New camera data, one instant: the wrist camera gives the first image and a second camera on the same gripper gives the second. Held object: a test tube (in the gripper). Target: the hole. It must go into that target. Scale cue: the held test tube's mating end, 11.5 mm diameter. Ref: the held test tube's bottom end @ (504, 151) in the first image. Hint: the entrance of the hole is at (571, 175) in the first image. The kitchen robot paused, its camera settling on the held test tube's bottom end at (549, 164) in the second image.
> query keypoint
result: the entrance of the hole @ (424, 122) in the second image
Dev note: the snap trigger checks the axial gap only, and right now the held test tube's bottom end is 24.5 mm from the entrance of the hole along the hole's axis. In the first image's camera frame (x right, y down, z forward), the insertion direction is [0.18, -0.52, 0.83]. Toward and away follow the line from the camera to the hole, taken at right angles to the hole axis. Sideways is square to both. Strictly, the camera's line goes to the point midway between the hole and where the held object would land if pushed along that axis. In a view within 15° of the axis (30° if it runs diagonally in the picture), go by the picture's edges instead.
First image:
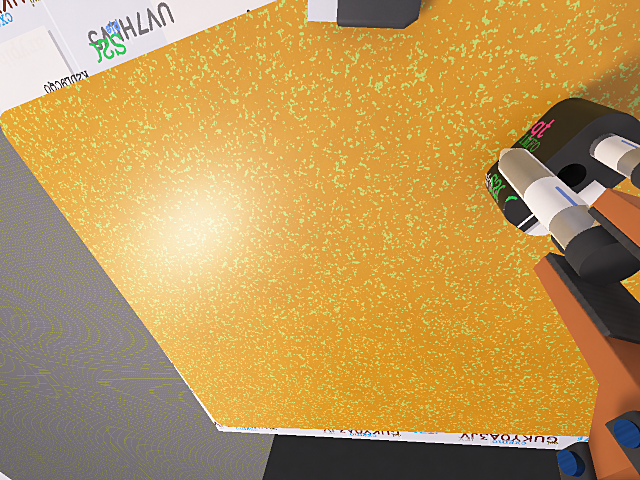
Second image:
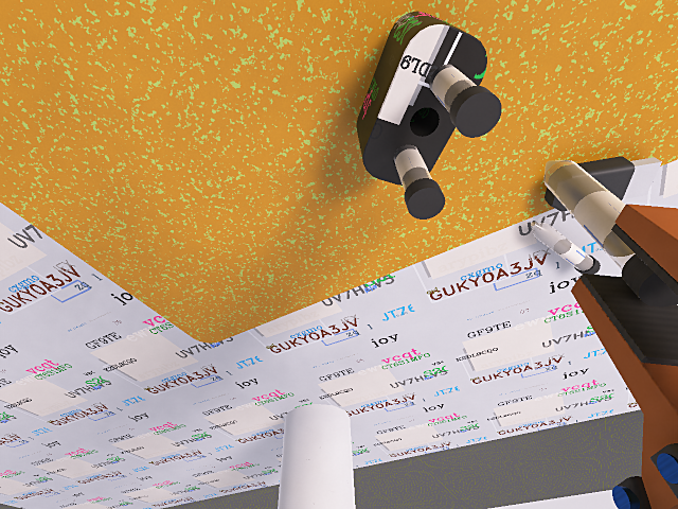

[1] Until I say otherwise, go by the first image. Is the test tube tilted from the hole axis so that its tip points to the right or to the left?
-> left
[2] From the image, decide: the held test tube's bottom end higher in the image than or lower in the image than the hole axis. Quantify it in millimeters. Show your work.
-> Tip at (504, 151), hole at (571, 175)
Gap along the axis ≈ 24.5 mm
Pushed straight in, it lands at (488, 136)
Its miss has a component of 36.9 px toward the top of the picture
Scale that way ≈ 2.18 px/mm
Offset = 36.9 / 2.18 = 16.9 mm
Answer: 16.9 mm higher
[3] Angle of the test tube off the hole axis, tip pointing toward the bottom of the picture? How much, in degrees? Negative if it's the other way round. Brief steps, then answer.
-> Tip at (504, 151)
50 mm back along its center line: (569, 220)
If it were straight, that would be at (557, 206)
The difference has a component of 14.5 px toward the bottom of the picture
At about 3.43 px/mm, that's 14.5 / 3.43 = 4.2 mm
Its back end leans asin(4.2 / 50) = 5° that way, so its tip points toward the top of the picture
Answer: -5
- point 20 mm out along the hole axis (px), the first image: (593, 193)
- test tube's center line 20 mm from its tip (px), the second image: (573, 187)
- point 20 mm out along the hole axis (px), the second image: (436, 141)
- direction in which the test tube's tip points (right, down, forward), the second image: [0.09, -0.60, 0.80]
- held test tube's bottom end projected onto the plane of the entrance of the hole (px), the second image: (521, 138)
